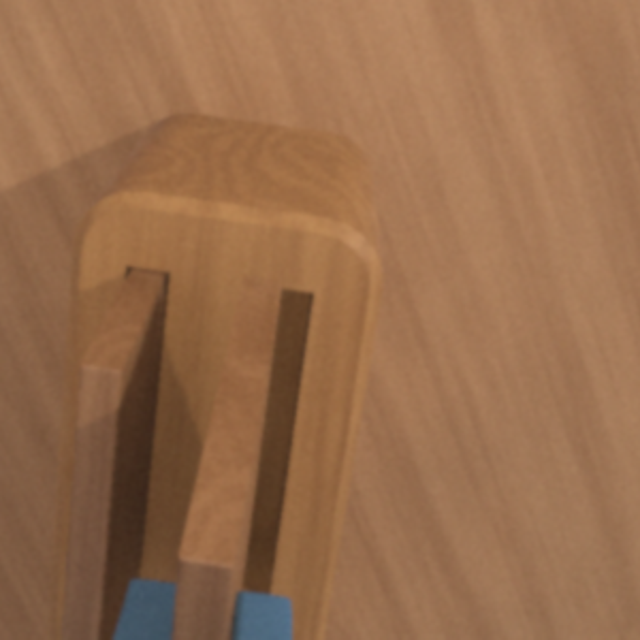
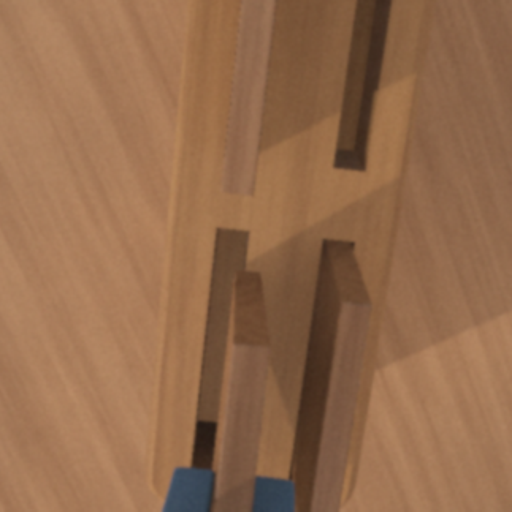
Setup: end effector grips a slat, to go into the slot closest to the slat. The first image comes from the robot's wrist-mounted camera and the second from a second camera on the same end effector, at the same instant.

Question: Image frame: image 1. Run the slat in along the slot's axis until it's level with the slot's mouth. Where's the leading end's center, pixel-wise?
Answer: (249, 408)
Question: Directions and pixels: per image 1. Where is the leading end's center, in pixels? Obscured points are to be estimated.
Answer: (245, 427)
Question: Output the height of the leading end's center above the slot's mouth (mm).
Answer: 4.6 mm
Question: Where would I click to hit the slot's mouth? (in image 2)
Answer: (218, 355)
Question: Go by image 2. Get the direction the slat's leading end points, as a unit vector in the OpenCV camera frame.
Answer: [-0.06, -0.03, 1.00]
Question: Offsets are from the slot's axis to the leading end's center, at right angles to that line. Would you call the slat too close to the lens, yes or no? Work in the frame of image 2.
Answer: No
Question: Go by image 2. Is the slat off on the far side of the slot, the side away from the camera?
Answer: Yes
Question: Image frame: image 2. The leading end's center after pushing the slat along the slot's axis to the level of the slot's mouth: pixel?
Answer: (233, 388)
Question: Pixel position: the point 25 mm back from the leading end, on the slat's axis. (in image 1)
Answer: (215, 592)
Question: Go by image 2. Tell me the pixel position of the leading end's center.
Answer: (232, 402)
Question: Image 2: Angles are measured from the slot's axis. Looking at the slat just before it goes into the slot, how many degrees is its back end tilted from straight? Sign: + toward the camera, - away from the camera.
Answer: +10°
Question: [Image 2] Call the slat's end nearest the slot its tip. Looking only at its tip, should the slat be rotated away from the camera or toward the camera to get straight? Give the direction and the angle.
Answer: Toward the camera, 10°
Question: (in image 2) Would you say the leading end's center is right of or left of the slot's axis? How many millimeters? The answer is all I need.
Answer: right, 3.4 mm
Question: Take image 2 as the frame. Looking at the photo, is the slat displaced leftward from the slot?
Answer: No
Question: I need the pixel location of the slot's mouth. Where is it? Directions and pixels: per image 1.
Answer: (269, 452)
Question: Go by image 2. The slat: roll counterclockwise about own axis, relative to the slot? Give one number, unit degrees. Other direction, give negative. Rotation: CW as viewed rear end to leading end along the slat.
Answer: 0
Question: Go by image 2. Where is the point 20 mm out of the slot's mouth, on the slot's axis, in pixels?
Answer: (211, 421)
